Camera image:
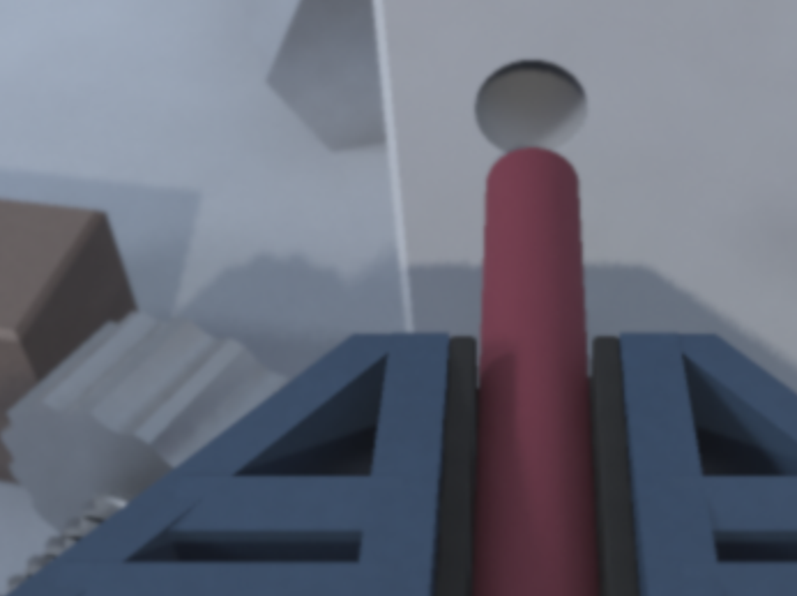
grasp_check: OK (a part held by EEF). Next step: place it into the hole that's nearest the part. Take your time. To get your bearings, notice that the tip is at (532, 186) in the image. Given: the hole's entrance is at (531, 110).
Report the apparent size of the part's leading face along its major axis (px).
93
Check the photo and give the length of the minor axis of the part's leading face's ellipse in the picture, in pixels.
76
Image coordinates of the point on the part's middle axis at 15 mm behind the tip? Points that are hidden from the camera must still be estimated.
(534, 391)
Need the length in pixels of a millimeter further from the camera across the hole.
14.9
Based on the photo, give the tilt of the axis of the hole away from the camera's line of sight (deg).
33
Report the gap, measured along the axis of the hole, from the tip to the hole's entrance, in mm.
8.0
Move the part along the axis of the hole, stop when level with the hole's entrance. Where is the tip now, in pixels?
(531, 101)
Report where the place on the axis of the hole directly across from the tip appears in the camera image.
(532, 195)
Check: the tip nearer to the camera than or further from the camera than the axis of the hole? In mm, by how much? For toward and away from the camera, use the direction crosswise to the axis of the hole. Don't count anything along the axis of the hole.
0.6 mm nearer
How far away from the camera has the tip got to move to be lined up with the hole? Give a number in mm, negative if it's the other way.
0.6
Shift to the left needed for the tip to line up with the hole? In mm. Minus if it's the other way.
0.0
